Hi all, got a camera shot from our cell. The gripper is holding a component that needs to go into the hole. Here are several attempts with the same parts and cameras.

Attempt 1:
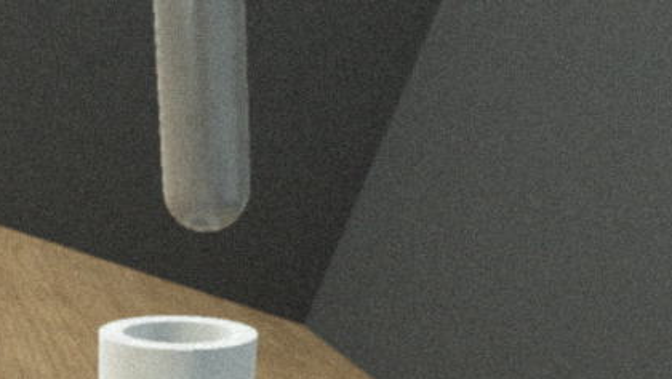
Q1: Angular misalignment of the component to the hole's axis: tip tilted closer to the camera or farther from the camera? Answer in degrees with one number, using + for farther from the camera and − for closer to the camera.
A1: -3
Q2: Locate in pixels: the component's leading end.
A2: (208, 230)
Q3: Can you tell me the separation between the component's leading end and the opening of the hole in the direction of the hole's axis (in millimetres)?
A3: 10.2

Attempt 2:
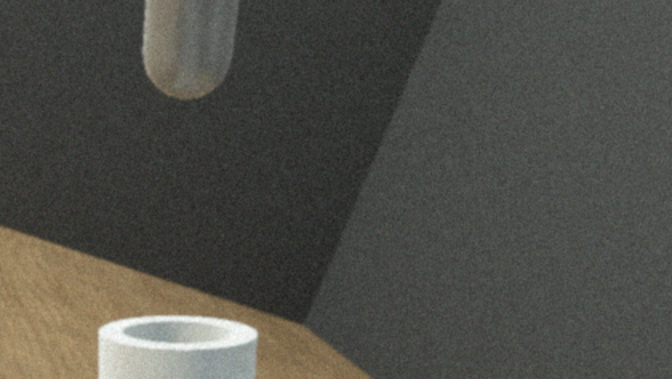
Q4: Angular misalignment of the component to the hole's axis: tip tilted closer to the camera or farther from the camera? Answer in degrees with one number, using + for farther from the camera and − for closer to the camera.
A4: 16
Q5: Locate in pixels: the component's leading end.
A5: (183, 96)
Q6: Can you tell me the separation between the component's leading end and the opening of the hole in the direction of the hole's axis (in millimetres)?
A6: 22.7

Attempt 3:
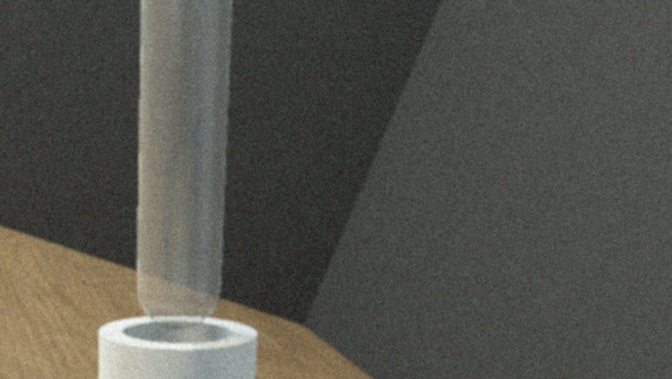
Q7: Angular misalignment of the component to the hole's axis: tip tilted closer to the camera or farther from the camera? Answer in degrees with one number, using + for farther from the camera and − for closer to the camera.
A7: 0
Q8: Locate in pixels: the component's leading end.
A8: (177, 327)
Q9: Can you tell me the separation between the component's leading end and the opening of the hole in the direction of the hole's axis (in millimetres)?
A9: 0.4

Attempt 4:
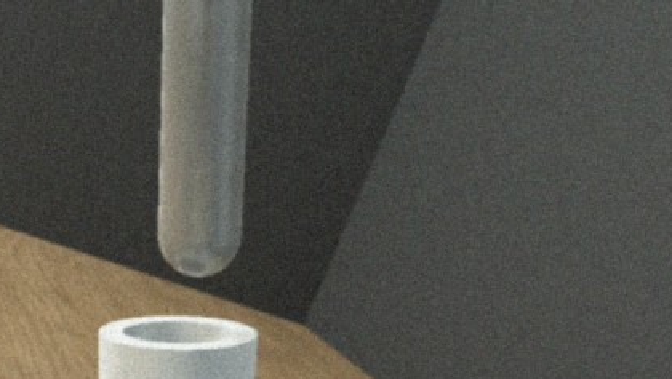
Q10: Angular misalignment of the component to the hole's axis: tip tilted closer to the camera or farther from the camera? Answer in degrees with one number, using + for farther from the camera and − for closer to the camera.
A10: 0
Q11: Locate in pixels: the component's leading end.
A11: (198, 275)
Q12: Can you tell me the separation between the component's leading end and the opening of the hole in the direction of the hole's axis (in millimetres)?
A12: 5.3
